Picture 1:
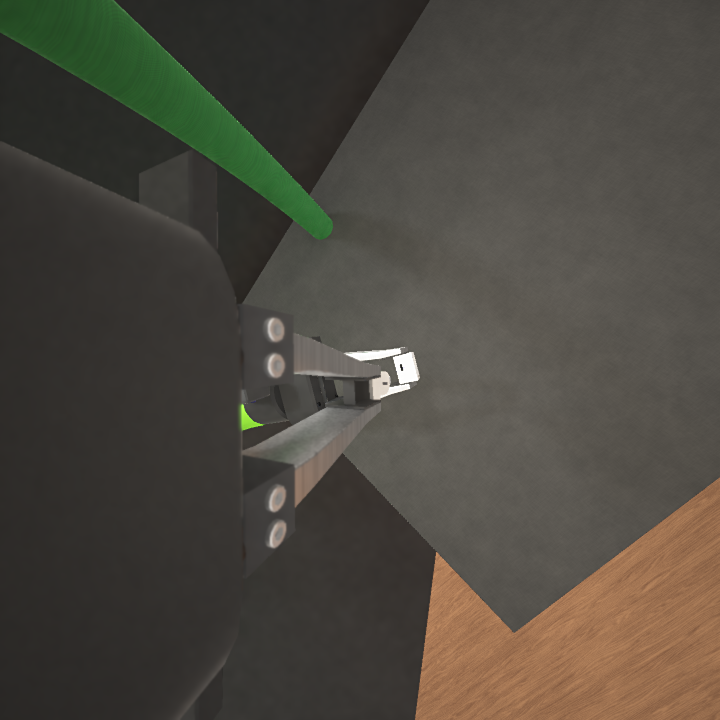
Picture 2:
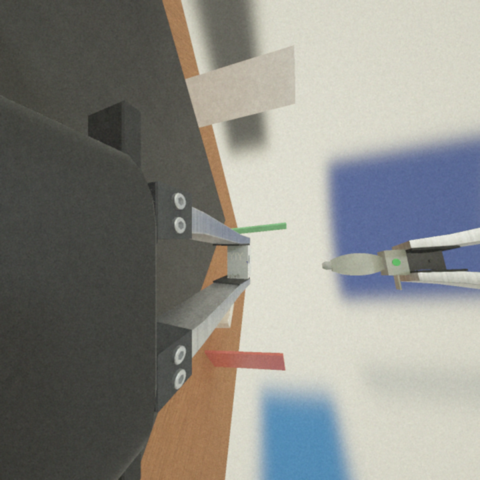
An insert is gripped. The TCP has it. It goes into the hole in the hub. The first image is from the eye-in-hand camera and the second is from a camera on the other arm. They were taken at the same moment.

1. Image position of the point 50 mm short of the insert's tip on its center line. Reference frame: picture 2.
(405, 262)
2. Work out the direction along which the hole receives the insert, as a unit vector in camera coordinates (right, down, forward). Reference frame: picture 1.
[0.32, -0.08, 0.94]
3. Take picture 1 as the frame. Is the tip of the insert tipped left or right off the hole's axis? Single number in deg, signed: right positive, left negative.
5
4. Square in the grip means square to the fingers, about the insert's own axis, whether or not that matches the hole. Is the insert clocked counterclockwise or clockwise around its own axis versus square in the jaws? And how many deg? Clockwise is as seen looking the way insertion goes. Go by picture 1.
Hard to tell from this view: somewhere between 11° clockwise and 25° counterclockwise. A closer look or another angle would help.
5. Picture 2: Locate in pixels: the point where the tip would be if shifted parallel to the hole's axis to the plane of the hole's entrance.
(249, 263)
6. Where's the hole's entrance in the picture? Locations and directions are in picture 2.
(248, 259)
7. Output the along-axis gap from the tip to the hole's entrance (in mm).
53.2 mm
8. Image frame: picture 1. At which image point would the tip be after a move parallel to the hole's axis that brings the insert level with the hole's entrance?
(402, 371)
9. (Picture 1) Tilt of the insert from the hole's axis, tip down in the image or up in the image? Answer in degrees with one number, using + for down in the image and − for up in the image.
4
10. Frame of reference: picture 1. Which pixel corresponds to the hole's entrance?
(401, 367)
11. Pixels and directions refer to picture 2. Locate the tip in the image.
(322, 265)
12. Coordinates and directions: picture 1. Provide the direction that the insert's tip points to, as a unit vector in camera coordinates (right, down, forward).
[0.39, -0.01, 0.92]
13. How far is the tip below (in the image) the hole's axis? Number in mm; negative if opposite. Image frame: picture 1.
3.4
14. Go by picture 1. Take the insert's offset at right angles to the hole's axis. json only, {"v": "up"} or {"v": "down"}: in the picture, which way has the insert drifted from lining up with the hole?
{"v": "down"}
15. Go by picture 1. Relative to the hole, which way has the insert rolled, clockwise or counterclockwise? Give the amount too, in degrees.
Can't tell exactly from this view: somewhere between 29° clockwise and 7° counterclockwise. A closer look or another angle would help.
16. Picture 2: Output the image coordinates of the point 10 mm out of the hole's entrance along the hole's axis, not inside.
(261, 259)
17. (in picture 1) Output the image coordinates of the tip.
(390, 380)
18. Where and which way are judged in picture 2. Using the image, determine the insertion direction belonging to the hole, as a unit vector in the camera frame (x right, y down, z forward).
[-0.98, 0.00, 0.20]
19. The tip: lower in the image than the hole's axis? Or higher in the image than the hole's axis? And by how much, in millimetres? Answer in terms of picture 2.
lower, 3.5 mm
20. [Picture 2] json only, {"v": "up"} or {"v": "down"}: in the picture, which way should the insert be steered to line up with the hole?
{"v": "up"}
